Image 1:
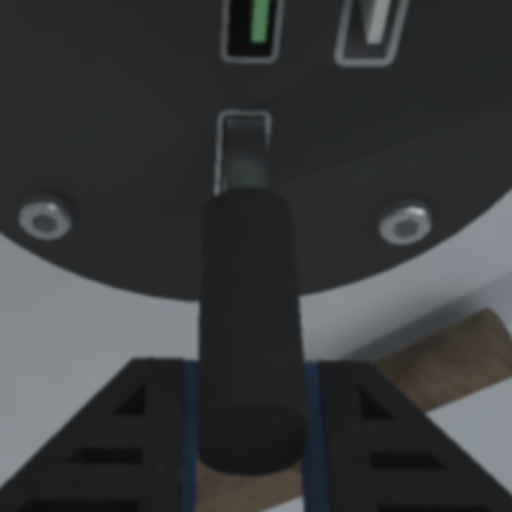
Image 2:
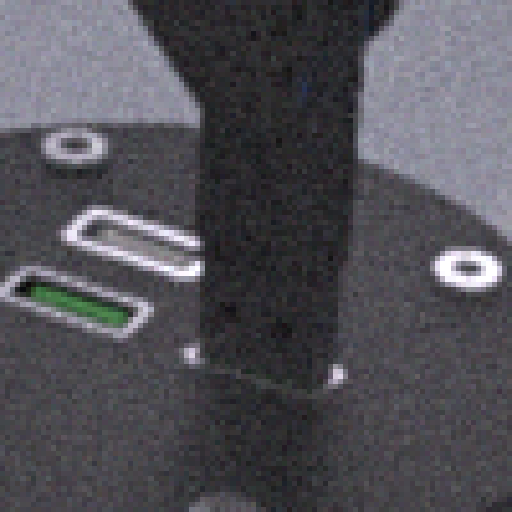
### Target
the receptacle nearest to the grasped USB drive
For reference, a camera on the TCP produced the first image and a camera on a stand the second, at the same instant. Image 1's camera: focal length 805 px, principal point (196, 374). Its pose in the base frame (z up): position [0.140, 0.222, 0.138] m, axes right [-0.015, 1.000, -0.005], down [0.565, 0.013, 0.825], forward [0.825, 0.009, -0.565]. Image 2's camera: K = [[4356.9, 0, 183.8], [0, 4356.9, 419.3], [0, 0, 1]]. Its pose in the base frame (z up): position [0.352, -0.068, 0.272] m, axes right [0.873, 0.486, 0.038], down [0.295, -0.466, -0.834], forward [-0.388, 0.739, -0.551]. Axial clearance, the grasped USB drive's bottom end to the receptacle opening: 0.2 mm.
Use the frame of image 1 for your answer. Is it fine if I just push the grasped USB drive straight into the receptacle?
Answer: Yes. It's lined up and straight, so slide it straight in.
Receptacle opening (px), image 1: (241, 157)
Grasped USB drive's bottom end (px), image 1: (242, 158)
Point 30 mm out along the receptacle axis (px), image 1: (249, 360)
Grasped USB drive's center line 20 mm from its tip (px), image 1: (246, 285)
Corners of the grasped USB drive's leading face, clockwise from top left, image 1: (226, 117), (265, 117), (257, 196), (222, 195)
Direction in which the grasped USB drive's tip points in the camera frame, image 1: [0.01, -0.83, 0.56]
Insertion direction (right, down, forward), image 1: [0.01, -0.82, 0.57]
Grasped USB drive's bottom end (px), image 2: (265, 361)
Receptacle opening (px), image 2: (264, 364)
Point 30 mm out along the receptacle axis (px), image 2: (281, 71)
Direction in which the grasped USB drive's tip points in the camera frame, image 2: [-0.04, 0.83, 0.56]
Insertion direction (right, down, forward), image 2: [-0.04, 0.83, 0.55]
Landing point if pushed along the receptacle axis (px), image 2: (265, 363)
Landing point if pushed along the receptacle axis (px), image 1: (242, 157)
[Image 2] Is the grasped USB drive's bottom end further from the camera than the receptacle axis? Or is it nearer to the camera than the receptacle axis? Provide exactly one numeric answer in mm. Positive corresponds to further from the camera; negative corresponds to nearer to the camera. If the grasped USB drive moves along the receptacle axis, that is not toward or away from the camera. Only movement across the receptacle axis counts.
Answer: 0
